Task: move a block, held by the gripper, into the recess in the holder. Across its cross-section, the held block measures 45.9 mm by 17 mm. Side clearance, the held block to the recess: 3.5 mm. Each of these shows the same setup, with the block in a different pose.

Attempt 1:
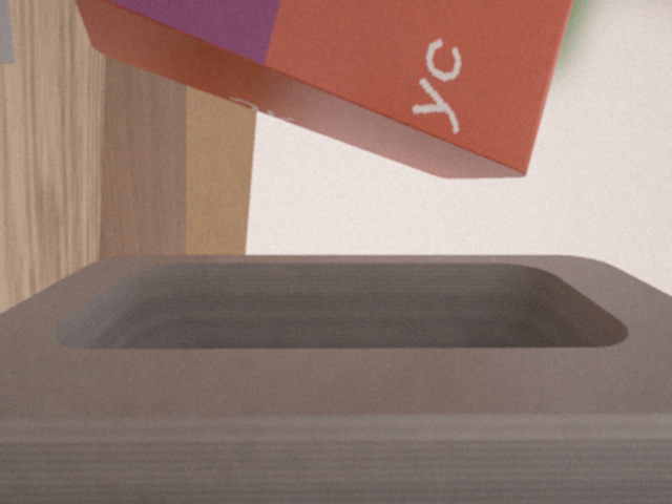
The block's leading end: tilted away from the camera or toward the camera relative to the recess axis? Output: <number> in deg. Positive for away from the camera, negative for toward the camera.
-14
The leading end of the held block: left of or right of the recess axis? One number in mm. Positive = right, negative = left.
-2.1
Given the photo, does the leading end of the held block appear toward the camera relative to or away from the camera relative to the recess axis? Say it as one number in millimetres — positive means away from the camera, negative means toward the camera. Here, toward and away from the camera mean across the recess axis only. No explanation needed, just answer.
4.5
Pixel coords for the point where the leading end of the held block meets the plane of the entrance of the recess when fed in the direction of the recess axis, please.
(324, 281)
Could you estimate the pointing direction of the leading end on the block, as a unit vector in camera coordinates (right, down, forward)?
[-0.25, 0.97, 0.01]

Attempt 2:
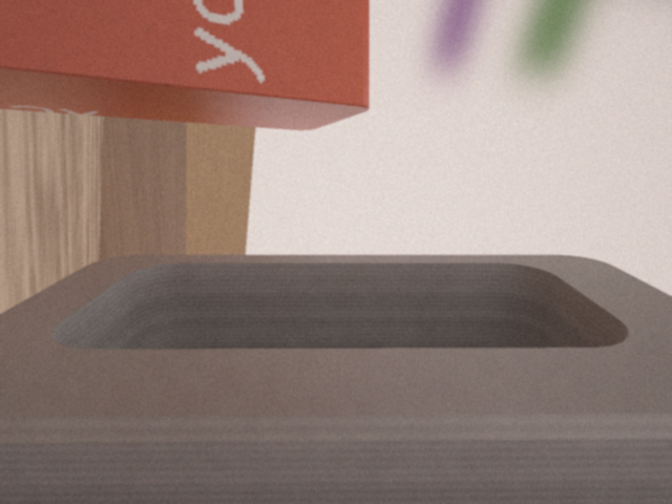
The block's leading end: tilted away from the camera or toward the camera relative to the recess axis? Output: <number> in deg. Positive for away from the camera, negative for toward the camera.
-9
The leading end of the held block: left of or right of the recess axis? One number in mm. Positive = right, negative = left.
-20.9
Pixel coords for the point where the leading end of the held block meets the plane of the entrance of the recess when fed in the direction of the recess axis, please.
(140, 303)
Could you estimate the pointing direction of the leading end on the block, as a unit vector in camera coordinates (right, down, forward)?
[0.01, 1.00, 0.10]

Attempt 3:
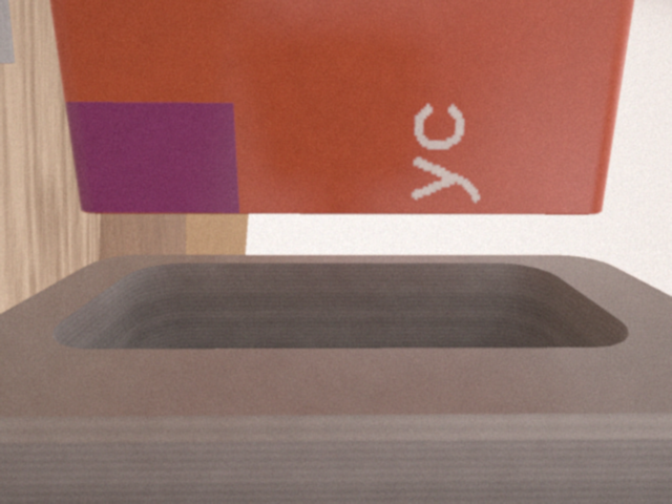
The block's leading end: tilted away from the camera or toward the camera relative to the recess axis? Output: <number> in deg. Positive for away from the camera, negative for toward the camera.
0
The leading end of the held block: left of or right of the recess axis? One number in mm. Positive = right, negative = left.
0.0
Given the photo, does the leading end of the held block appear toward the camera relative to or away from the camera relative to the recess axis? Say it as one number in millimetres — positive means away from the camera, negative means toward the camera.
0.0
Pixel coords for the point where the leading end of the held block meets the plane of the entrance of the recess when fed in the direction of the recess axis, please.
(343, 295)
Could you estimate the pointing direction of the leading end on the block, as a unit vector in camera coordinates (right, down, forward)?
[-0.01, 0.97, 0.26]
